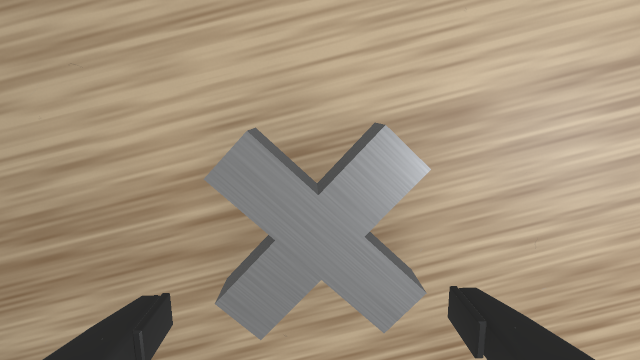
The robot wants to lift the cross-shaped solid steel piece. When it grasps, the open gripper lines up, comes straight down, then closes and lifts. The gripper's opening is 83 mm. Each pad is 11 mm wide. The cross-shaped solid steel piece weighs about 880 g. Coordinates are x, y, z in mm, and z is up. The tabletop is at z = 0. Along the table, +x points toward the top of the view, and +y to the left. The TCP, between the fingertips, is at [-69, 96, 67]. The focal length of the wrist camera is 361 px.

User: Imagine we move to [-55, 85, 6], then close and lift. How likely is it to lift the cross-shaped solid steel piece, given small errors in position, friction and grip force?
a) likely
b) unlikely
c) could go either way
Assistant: a

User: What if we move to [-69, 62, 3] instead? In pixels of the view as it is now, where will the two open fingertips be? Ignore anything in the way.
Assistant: [294, 233] and [467, 230]

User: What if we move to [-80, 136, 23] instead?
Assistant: [116, 277] and [314, 272]
